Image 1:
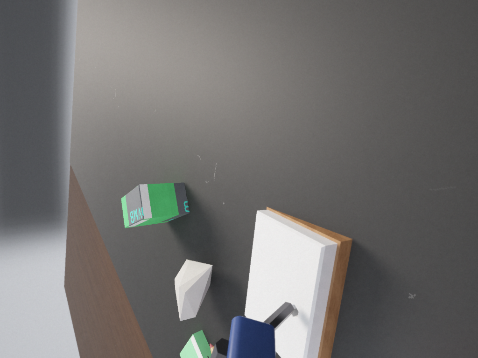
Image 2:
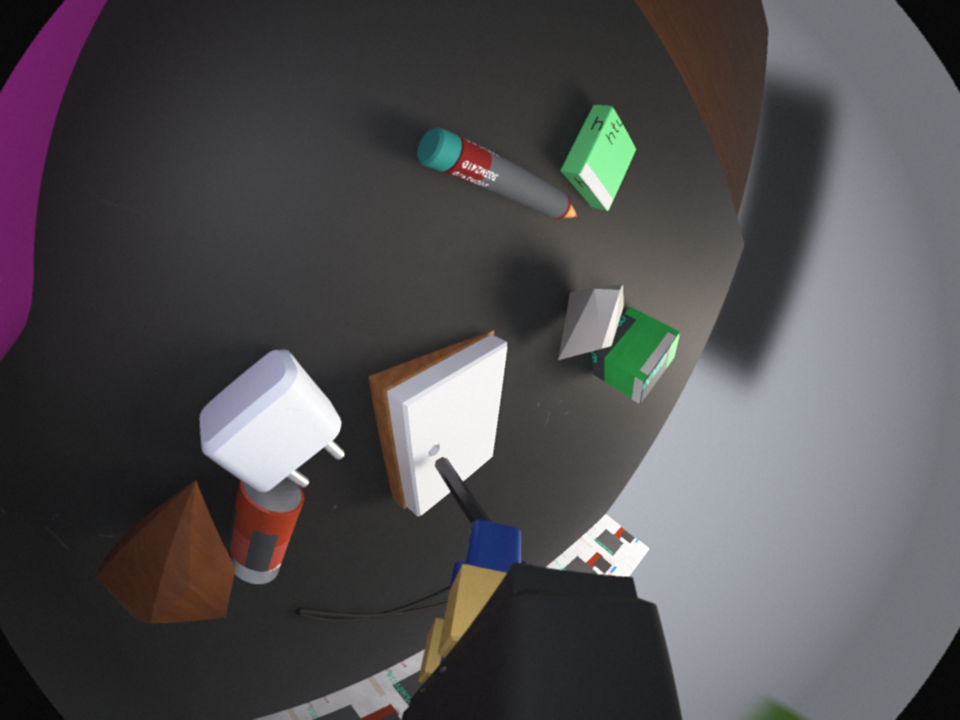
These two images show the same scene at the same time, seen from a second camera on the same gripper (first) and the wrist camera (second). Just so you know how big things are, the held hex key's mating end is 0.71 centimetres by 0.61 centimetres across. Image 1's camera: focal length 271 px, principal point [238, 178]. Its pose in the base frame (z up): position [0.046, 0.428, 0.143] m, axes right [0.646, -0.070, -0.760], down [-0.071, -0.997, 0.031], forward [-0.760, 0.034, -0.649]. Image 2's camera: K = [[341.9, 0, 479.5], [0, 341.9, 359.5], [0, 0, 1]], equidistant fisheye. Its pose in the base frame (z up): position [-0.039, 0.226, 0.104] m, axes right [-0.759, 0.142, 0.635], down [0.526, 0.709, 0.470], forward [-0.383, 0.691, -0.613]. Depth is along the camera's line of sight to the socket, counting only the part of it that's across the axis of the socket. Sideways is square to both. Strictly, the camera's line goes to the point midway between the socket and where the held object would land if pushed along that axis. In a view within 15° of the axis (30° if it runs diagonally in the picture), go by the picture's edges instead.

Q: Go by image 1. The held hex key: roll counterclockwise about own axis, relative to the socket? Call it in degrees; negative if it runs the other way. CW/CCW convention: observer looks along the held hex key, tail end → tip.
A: -16

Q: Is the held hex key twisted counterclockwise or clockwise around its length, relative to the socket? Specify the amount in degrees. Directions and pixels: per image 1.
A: Clockwise, 16°

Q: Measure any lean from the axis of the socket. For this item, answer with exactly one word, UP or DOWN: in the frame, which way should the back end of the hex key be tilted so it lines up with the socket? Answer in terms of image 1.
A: UP

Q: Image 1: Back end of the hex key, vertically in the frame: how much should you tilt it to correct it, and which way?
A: 16°, up

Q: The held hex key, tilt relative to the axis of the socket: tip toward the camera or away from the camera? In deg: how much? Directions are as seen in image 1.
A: Away, 11°

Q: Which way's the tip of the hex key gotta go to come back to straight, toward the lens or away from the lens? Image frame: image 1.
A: Toward

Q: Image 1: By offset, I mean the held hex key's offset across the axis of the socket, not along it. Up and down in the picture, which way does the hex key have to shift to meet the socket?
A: Down

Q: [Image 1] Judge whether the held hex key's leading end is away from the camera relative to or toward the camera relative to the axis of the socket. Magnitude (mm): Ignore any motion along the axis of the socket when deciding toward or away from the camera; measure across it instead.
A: Toward, 2.8 mm

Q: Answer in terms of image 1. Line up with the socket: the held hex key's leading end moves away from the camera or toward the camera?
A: Away
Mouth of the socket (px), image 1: [293, 311]
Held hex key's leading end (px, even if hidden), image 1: [289, 307]
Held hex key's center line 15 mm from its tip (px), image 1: [274, 320]
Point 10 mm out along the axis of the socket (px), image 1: [280, 315]
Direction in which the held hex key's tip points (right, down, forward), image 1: [0.65, -0.13, 0.75]
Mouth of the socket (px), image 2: [434, 450]
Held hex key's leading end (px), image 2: [440, 461]
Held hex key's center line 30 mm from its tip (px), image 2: [472, 510]
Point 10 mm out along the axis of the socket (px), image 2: [450, 463]
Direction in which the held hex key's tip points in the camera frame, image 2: [-0.50, -0.46, 0.73]
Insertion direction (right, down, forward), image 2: [-0.75, -0.41, 0.52]
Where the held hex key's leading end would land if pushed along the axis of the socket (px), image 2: [434, 456]
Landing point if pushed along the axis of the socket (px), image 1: [294, 305]

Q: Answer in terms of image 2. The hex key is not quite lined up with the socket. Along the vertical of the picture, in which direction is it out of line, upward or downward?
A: Downward

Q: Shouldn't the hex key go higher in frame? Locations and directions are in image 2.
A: Yes

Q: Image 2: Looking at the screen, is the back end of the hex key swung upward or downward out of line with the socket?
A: downward
